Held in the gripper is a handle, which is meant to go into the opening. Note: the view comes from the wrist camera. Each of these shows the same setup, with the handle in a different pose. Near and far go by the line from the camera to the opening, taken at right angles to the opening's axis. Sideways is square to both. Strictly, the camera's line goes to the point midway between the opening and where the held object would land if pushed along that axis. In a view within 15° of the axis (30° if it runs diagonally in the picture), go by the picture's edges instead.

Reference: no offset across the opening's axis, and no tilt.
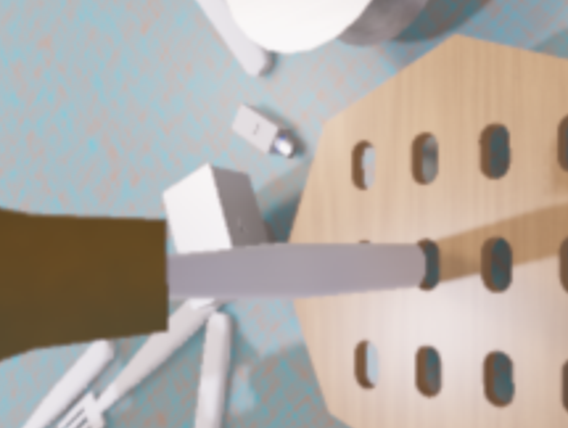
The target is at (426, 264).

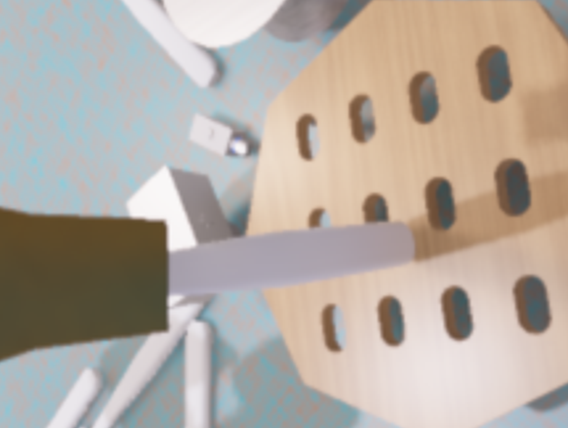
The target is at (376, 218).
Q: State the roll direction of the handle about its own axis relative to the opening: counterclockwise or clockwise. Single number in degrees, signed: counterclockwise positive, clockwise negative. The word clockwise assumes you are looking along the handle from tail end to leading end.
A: 1
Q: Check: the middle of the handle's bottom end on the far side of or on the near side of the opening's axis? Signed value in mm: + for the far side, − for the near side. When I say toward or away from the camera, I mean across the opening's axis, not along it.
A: -11.4
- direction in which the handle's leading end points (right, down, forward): [0.62, -0.07, 0.78]

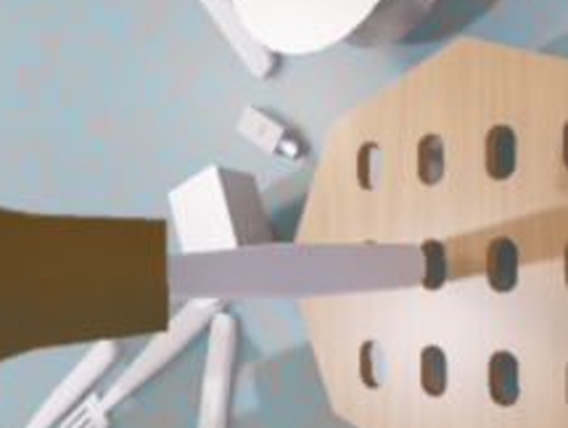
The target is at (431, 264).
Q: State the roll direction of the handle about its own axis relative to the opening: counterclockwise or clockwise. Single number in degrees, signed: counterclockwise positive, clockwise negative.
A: 0
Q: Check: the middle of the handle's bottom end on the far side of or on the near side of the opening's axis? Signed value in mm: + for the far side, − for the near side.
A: 0.6
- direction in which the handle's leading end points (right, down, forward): [0.65, 0.00, 0.76]

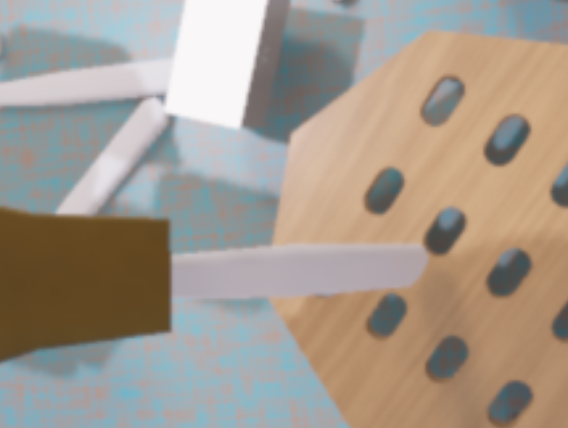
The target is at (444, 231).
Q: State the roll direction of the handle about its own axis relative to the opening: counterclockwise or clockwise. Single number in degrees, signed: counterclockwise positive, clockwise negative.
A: 4
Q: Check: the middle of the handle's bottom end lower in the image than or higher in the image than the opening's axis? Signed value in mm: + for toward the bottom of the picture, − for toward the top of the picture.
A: 9.5
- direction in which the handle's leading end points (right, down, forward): [0.65, 0.00, 0.76]

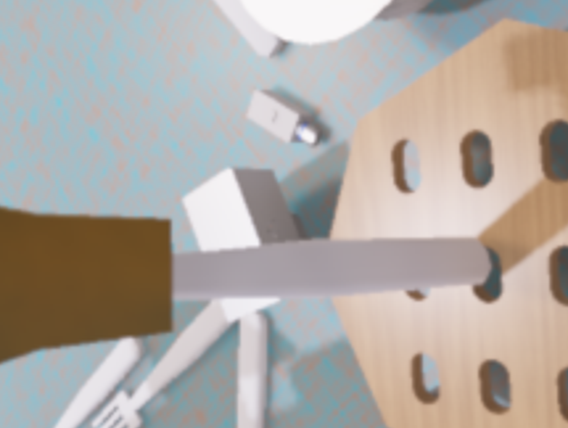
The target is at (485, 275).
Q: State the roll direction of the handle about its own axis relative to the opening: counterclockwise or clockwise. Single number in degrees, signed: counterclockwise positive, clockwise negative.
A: 17
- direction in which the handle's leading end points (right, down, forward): [0.78, -0.02, 0.62]

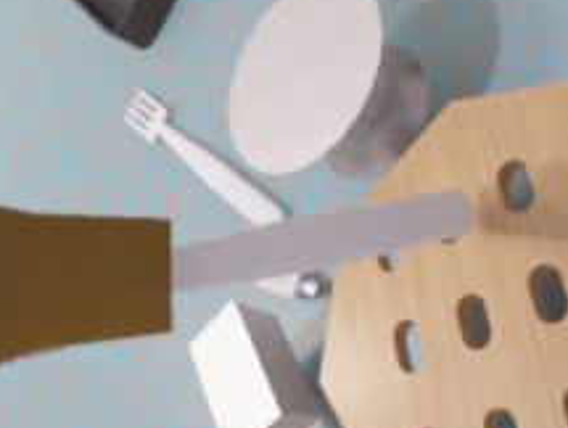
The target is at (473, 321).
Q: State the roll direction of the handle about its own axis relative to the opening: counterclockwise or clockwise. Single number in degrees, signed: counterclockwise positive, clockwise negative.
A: -3
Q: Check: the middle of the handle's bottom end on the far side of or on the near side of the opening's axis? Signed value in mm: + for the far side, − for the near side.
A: 11.7
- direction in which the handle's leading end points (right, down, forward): [0.75, -0.15, 0.64]
